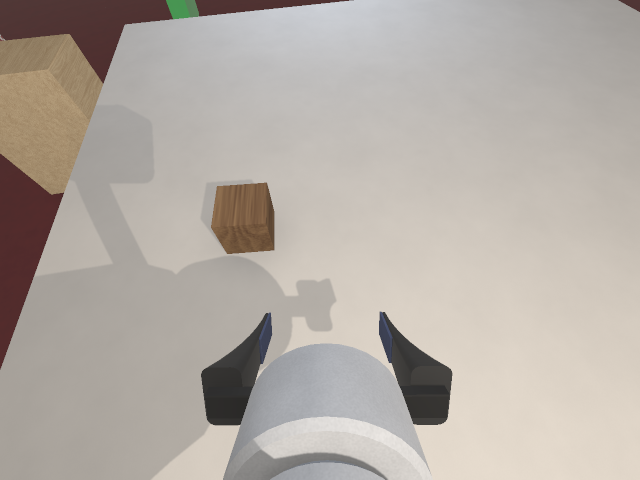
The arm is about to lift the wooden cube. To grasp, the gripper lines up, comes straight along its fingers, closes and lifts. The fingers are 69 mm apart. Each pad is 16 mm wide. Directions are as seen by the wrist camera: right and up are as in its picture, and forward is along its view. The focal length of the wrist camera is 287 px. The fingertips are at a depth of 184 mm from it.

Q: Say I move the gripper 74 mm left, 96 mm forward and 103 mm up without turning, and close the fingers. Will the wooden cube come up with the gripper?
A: Yes.

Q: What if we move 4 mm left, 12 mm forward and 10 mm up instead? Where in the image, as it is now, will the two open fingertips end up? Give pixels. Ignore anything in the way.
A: (268, 304) and (369, 303)

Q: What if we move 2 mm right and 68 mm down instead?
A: (275, 429) and (382, 429)

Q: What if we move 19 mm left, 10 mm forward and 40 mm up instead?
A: (246, 260) and (348, 259)

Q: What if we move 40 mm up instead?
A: (271, 261) and (379, 260)
